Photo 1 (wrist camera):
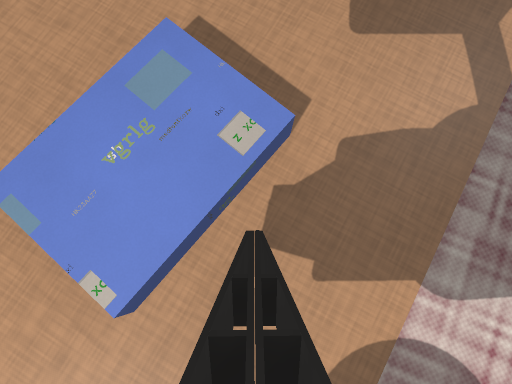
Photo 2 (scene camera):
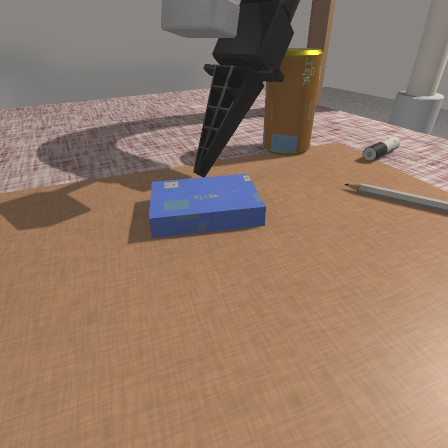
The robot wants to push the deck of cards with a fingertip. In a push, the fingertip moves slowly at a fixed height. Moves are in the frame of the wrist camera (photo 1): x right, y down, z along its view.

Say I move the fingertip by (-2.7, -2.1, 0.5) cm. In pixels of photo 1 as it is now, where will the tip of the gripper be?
(185, 189)

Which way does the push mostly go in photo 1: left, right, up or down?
left

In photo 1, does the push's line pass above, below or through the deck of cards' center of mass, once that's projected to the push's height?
Through it

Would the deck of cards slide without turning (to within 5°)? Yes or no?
Yes
